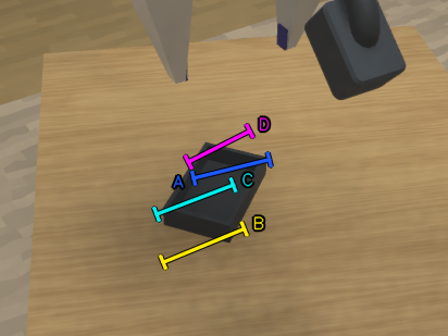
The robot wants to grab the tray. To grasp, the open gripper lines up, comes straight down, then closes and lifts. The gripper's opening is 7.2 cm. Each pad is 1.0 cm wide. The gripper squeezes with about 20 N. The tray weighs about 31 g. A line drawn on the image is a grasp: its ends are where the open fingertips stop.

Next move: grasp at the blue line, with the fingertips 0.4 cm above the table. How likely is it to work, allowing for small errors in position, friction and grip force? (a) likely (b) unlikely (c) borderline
b
